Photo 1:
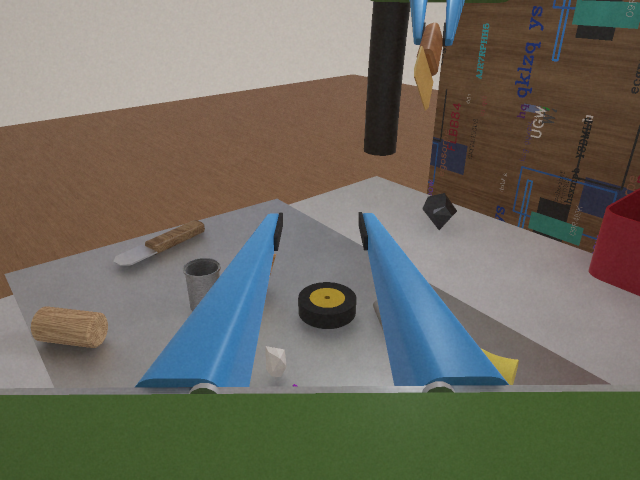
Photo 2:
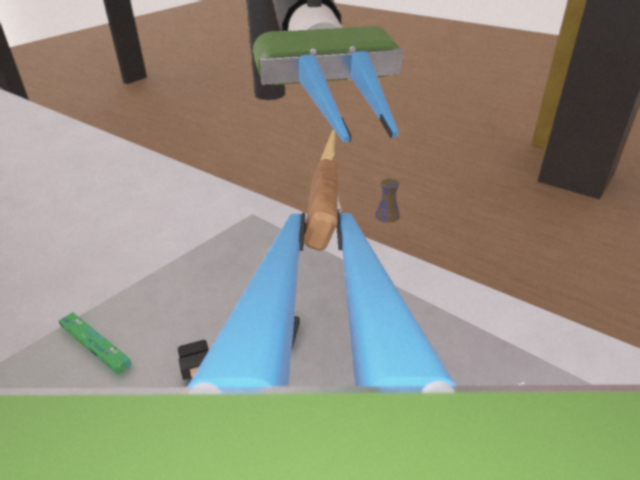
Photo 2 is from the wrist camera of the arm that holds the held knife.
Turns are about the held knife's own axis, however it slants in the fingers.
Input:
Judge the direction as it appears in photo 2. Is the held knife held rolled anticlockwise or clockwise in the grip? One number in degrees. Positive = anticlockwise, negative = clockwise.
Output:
-22

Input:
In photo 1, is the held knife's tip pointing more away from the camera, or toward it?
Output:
toward

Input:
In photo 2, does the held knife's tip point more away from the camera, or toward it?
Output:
away
